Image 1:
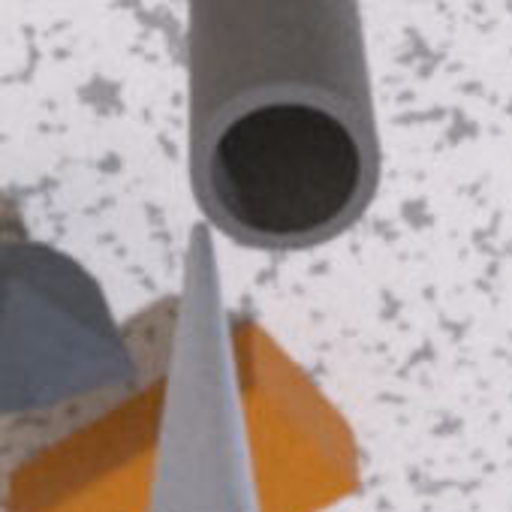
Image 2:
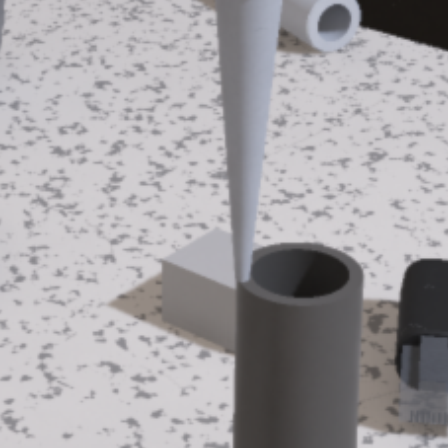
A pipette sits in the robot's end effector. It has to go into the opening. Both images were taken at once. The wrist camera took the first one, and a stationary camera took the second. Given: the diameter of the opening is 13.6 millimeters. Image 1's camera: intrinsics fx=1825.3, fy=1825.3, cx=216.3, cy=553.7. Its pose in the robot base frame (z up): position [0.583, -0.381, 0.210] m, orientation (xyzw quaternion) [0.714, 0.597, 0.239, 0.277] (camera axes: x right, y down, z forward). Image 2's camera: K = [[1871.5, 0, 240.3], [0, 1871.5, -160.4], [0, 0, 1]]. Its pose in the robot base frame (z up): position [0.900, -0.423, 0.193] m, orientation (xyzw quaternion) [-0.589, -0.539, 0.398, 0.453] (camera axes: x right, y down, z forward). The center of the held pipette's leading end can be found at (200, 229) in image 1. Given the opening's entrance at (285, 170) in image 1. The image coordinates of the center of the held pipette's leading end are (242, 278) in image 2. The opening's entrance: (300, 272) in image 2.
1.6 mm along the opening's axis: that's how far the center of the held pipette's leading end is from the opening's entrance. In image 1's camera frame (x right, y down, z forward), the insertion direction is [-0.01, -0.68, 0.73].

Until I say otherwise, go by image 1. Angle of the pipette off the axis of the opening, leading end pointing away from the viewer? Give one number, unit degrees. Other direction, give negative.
-1
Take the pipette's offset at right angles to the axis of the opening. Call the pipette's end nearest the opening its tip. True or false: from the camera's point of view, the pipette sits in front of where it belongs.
False
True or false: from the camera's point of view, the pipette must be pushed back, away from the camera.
False
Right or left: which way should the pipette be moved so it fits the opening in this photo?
right
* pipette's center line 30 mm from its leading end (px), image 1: (203, 440)
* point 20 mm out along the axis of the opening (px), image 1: (294, 297)
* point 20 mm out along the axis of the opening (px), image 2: (304, 139)
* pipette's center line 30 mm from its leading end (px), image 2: (246, 73)
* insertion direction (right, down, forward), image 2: [-0.02, 0.96, 0.27]
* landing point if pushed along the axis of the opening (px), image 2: (241, 288)
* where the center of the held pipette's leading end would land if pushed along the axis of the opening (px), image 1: (200, 220)
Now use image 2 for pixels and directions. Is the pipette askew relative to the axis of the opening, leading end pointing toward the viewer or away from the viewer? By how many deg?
away, 1°
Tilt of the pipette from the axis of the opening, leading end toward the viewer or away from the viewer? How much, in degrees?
away, 1°
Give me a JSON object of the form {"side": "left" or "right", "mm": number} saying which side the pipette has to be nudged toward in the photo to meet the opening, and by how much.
{"side": "right", "mm": 7.9}
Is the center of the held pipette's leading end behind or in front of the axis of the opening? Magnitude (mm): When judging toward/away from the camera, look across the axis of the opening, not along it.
in front, 4.9 mm
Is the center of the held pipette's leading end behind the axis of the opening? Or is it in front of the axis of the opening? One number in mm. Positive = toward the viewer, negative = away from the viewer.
4.9
